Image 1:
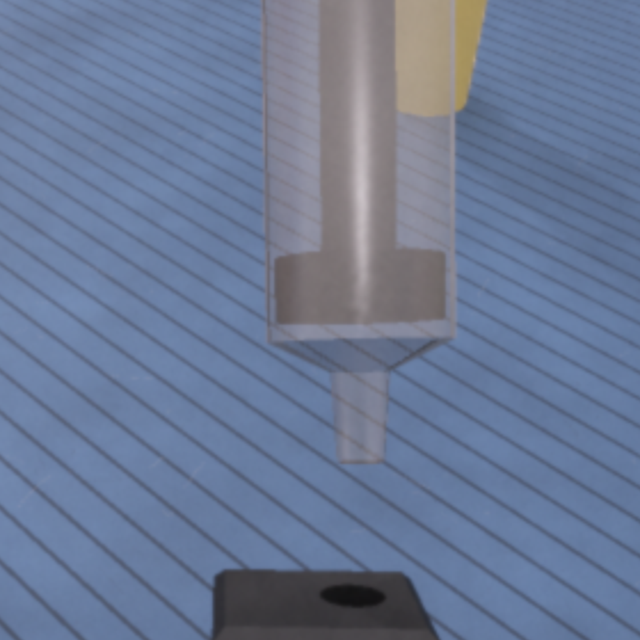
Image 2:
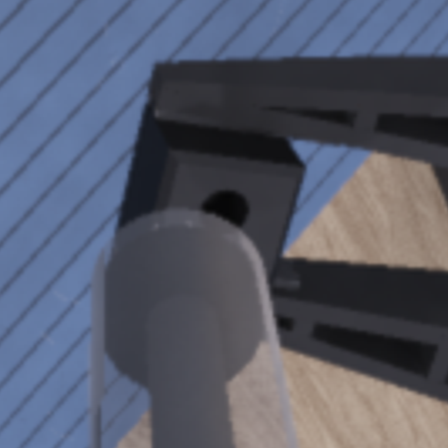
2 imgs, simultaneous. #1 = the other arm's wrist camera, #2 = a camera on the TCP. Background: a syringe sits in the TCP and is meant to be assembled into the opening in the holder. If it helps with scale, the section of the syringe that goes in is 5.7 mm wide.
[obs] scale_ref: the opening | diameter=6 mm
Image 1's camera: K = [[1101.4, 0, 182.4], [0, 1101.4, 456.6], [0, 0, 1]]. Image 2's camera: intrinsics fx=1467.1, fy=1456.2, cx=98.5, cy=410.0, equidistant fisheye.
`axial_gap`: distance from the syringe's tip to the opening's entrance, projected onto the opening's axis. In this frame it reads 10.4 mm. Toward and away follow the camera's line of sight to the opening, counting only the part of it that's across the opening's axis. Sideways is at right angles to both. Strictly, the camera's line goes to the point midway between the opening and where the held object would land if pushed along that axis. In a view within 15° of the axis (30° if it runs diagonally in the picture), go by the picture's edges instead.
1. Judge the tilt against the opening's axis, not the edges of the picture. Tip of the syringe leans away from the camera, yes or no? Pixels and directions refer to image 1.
No

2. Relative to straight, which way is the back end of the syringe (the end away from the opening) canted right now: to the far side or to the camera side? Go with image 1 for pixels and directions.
Far side

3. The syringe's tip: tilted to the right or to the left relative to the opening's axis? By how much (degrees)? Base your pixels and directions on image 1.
Right, 3°

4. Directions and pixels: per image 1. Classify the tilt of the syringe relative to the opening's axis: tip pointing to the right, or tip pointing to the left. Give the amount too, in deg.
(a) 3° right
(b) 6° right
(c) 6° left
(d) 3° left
a

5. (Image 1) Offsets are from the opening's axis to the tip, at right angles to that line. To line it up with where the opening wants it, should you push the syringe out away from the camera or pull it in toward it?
Pull in
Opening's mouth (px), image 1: [352, 595]
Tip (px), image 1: [360, 462]
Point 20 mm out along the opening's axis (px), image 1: [361, 378]
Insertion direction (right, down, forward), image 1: [0.00, 0.97, 0.23]
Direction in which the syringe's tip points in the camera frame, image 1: [0.02, 1.00, 0.08]
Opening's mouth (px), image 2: [224, 212]
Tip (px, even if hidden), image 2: [173, 234]
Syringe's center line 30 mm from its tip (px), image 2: [187, 385]
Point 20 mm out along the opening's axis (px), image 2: [268, 296]
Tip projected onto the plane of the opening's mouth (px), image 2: [155, 193]
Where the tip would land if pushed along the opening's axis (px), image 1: [356, 564]

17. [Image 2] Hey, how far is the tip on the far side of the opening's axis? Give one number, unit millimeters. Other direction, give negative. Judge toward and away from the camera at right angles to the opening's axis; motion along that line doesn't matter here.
-6.2
